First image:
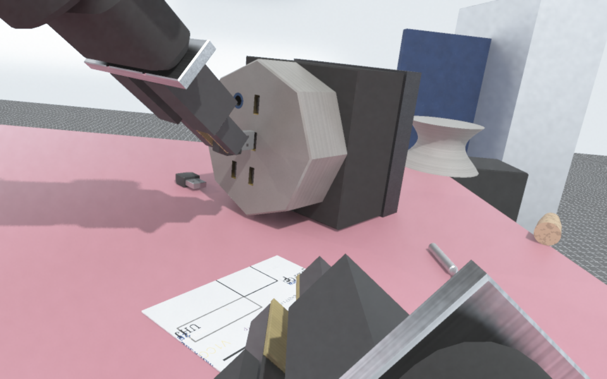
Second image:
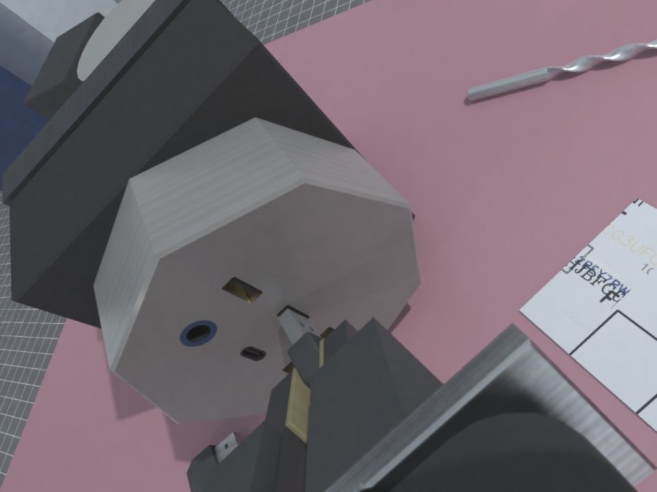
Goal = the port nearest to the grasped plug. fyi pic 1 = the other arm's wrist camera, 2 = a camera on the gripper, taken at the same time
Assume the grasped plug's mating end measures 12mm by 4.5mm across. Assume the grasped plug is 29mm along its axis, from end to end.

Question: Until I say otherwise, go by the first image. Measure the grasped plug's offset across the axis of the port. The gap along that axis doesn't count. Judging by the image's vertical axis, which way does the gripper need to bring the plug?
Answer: Down

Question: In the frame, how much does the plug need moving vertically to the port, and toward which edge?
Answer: 1 mm, toward the bottom edge

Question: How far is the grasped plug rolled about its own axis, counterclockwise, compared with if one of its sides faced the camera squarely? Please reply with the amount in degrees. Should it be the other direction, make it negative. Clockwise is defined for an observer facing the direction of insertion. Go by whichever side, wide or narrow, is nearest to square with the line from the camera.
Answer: -15

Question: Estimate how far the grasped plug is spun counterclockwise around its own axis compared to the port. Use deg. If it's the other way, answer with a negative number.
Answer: 0

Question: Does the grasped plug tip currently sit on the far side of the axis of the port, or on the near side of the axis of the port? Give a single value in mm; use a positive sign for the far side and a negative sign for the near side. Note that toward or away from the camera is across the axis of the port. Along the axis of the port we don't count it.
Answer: 0

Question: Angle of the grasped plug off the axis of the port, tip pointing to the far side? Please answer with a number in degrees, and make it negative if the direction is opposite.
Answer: +1
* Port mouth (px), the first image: [253, 141]
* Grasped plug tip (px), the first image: [251, 139]
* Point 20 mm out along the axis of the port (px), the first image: [229, 143]
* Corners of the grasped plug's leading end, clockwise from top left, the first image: [250, 129], [254, 131], [253, 149], [248, 147]
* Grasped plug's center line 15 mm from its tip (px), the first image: [234, 141]
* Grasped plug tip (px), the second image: [293, 319]
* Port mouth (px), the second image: [293, 316]
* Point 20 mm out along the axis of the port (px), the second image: [321, 365]
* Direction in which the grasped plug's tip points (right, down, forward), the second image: [-0.47, -0.59, 0.66]
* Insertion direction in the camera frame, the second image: [-0.45, -0.61, 0.66]
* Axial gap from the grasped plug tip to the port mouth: 2 mm
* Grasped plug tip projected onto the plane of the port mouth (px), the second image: [291, 314]
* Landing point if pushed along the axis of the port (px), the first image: [254, 139]
